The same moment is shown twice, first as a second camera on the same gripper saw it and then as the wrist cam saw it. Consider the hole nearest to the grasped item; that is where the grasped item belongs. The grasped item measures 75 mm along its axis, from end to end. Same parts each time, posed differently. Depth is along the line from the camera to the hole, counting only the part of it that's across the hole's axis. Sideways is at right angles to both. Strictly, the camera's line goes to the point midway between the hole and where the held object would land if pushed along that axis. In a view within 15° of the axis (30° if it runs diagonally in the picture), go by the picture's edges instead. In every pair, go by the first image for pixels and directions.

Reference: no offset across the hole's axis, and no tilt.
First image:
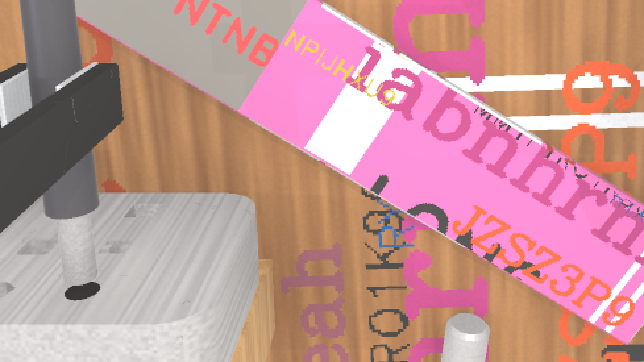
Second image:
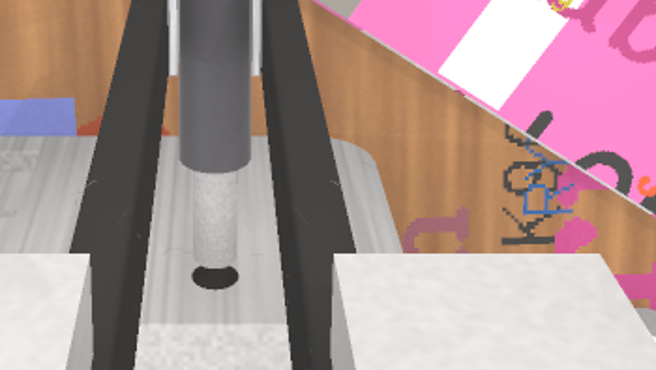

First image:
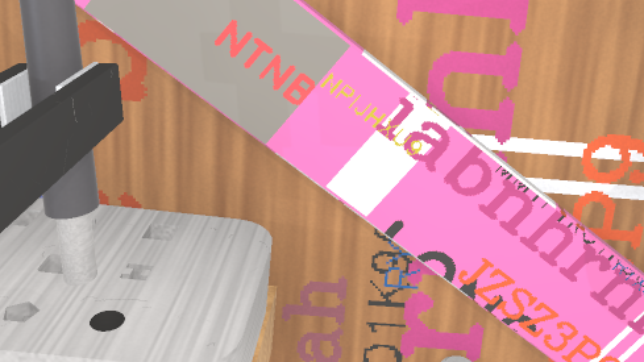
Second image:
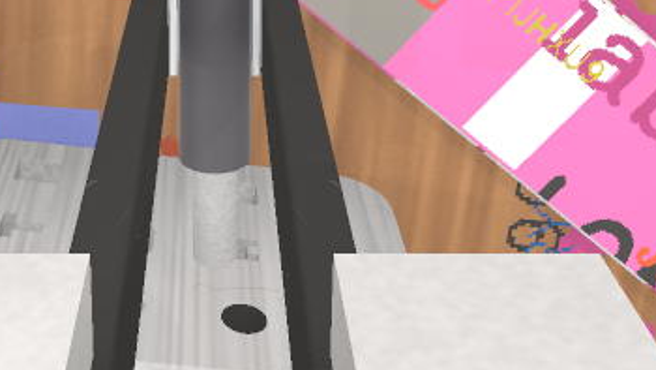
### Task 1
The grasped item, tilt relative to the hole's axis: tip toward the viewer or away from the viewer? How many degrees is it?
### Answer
4° toward

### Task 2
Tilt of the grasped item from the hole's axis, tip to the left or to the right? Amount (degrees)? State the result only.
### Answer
6° right
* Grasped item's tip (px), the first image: (80, 277)
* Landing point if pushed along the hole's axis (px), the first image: (80, 317)

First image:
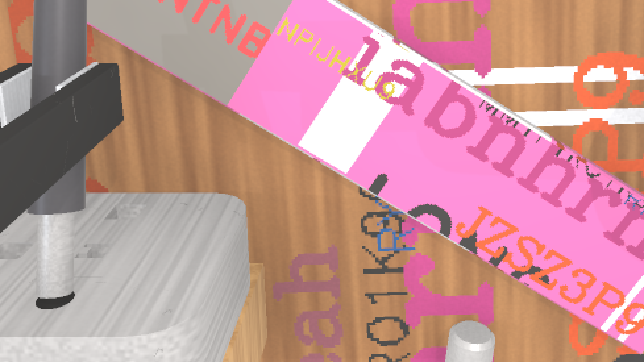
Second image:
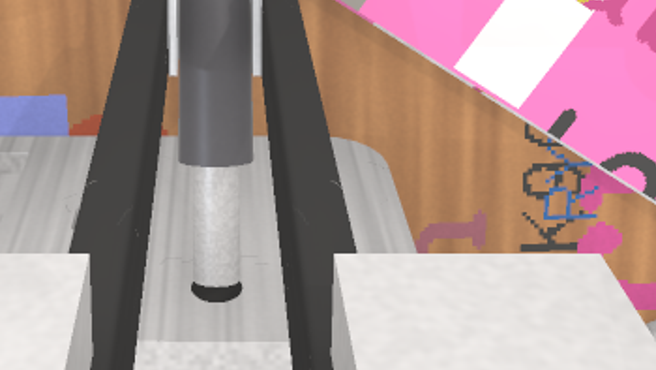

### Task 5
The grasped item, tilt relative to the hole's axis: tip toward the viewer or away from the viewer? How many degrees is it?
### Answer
15° toward

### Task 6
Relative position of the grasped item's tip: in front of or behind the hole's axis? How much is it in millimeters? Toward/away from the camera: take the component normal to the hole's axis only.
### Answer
0.0 mm

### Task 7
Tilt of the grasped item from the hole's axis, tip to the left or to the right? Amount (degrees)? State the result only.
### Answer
8° left
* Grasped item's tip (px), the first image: (54, 293)
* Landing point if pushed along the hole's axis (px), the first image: (55, 298)
